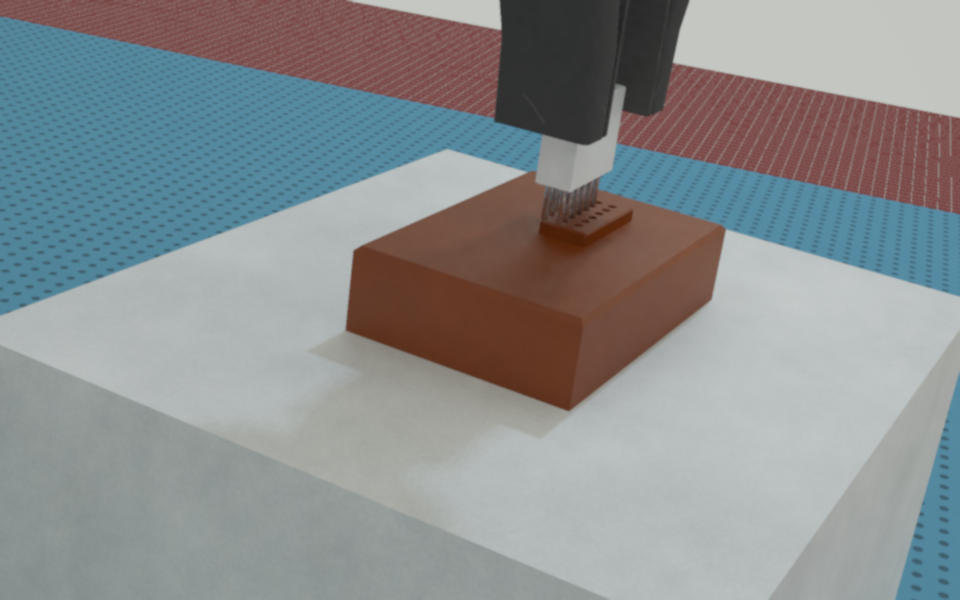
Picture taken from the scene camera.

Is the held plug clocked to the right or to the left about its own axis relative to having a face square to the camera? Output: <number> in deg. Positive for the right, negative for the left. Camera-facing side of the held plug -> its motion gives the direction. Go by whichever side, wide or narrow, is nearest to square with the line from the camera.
-22
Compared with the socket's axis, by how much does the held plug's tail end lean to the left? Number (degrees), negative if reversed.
0
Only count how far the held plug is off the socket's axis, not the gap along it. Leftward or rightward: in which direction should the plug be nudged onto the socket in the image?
Rightward
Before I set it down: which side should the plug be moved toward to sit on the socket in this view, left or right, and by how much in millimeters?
Right, 4.2 millimeters
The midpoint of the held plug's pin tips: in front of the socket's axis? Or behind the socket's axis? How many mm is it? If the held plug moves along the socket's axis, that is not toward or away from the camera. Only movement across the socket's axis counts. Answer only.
4.3 mm in front
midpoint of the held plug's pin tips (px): (568, 211)
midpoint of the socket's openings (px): (588, 213)
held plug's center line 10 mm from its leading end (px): (575, 167)
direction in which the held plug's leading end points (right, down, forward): [-0.13, 0.92, 0.38]
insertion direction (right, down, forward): [-0.13, 0.92, 0.38]
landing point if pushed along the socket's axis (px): (568, 216)
